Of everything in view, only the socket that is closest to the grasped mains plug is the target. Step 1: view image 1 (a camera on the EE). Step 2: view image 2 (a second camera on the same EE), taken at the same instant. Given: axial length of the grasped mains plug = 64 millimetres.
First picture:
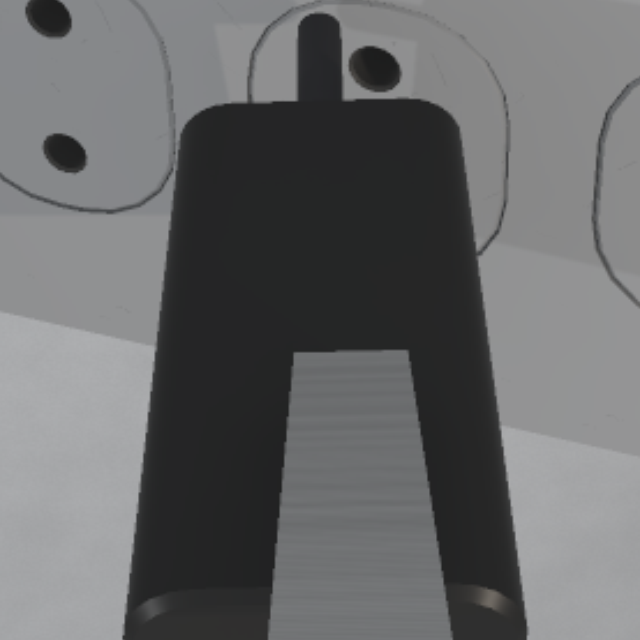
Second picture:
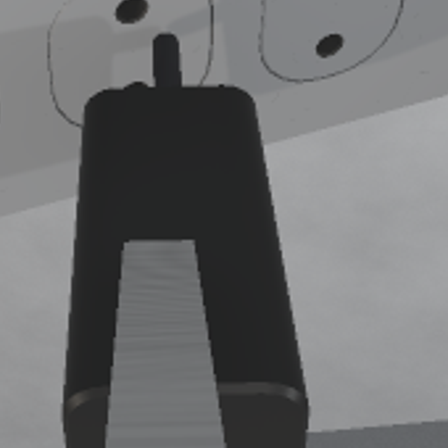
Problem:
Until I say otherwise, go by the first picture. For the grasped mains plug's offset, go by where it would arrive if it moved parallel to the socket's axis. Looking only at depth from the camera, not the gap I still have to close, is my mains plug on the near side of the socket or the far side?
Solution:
It's on the near side.
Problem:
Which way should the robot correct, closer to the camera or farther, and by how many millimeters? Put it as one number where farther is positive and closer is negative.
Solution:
+4.4 mm
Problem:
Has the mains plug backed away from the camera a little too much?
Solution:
No
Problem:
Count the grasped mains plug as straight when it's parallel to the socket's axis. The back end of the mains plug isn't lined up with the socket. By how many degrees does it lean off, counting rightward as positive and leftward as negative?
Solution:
+18°
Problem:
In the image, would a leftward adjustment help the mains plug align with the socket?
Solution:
No
